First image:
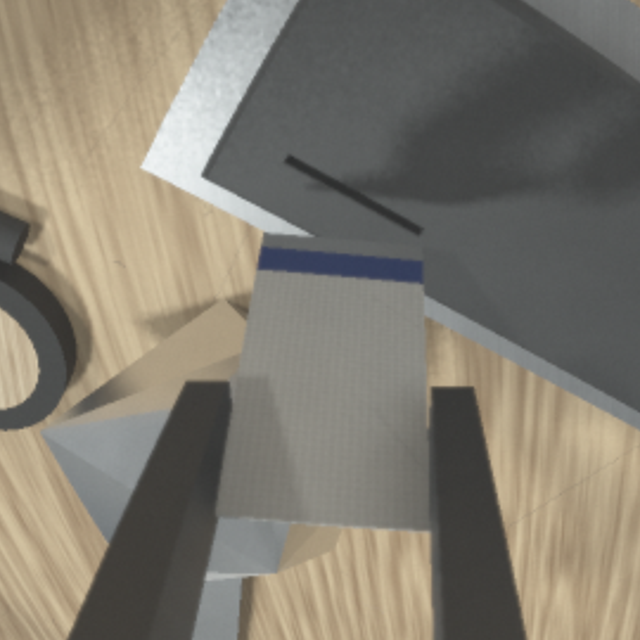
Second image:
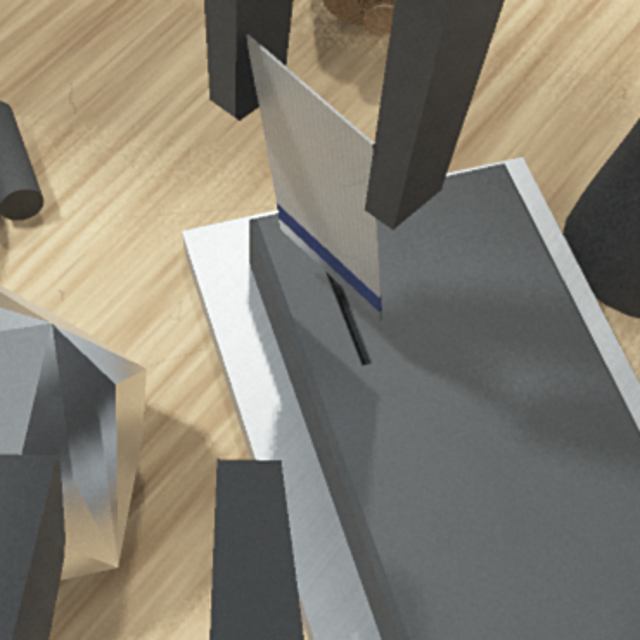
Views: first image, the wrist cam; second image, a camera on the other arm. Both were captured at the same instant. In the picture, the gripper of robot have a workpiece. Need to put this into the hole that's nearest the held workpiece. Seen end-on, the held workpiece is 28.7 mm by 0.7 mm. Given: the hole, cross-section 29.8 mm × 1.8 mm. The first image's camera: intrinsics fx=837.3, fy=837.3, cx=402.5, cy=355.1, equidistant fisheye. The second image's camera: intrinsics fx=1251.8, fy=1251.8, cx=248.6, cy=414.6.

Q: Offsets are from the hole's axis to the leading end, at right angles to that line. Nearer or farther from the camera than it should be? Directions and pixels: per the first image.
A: farther

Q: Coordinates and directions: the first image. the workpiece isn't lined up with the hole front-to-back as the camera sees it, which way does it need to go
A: forward, toward the camera

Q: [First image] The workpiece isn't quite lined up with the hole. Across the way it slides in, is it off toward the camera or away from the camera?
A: away

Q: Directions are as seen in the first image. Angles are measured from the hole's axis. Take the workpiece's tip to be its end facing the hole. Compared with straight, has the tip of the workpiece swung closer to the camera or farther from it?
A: closer

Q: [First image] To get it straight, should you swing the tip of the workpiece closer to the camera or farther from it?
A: farther

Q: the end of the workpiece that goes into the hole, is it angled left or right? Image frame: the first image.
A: left

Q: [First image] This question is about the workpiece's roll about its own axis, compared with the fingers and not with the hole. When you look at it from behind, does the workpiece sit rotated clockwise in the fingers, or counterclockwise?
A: clockwise

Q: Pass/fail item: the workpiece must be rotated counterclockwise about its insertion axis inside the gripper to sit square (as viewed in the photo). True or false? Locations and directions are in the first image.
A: True

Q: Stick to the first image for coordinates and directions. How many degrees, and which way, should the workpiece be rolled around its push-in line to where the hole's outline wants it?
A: 25° clockwise.

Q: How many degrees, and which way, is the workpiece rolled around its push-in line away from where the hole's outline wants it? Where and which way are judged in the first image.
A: 25° counterclockwise.

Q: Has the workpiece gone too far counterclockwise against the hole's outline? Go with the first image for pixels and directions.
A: Yes

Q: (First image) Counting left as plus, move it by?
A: -1.3 mm
